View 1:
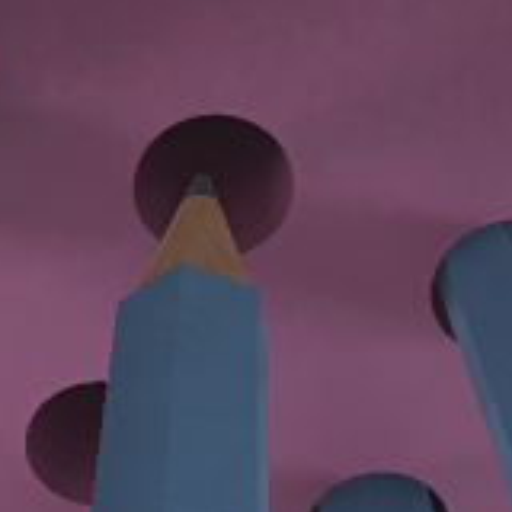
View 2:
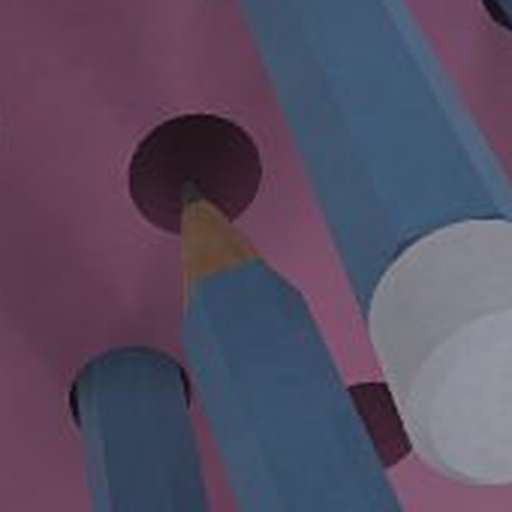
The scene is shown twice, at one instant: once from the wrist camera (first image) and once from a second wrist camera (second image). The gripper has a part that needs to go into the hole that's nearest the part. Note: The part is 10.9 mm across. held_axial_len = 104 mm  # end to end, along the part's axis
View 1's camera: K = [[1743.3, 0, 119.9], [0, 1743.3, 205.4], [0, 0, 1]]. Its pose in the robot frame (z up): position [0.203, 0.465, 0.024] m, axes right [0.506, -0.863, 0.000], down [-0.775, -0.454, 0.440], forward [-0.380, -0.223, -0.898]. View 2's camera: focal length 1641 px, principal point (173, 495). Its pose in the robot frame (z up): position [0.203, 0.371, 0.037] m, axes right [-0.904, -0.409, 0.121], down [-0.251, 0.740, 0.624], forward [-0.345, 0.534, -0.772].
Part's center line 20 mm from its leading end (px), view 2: (239, 312)
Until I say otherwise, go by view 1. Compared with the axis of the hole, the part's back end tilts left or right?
Left
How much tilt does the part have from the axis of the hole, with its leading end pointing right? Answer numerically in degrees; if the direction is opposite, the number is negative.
4
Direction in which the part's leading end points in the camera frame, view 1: [0.07, -0.51, 0.86]
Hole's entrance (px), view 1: (213, 188)
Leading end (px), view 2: (187, 187)
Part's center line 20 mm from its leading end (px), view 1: (193, 328)
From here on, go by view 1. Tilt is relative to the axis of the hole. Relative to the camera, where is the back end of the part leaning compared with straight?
Away from the camera
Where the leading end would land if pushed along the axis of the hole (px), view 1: (201, 178)
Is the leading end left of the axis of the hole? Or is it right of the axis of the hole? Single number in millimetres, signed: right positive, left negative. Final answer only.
-0.8
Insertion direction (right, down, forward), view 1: [0.00, -0.44, 0.90]
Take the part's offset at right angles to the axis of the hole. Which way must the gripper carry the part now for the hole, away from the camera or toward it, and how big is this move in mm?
Away from the camera, 0.9 mm.
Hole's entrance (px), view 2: (194, 176)
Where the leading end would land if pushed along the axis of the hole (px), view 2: (187, 186)
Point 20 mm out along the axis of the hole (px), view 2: (226, 290)
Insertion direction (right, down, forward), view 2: [-0.12, -0.62, 0.77]
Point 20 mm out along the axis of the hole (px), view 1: (227, 316)
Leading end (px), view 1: (201, 179)
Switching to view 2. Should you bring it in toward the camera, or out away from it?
In toward the camera
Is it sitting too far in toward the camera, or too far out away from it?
Too far out away from it
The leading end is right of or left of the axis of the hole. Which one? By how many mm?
0.9 mm left
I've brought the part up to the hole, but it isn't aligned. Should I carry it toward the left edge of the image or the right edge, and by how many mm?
The right edge, 0.9 mm
